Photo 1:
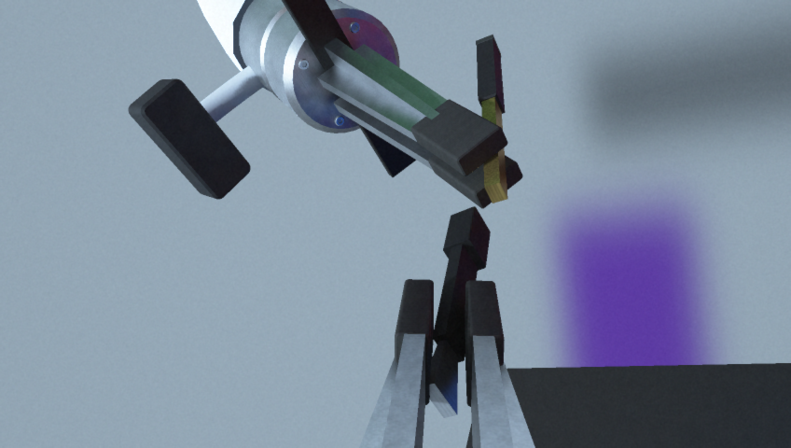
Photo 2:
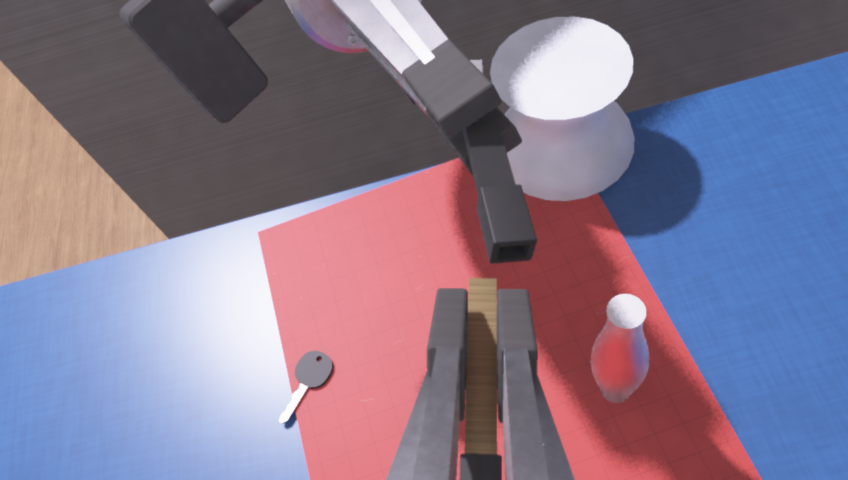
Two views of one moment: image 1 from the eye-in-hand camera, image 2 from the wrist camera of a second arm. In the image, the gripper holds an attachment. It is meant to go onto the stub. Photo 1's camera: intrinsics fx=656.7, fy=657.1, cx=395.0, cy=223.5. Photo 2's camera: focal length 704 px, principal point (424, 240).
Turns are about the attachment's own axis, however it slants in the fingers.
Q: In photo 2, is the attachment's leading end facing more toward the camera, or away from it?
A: Toward

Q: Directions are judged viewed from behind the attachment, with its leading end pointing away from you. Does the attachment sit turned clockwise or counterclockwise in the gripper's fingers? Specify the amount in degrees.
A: 29 degrees counterclockwise

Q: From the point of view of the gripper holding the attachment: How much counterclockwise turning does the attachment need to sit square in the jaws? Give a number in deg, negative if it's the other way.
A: -29

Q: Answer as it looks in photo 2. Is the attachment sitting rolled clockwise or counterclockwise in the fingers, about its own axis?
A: Clockwise

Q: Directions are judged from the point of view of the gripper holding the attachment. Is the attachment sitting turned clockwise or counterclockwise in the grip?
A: Counterclockwise
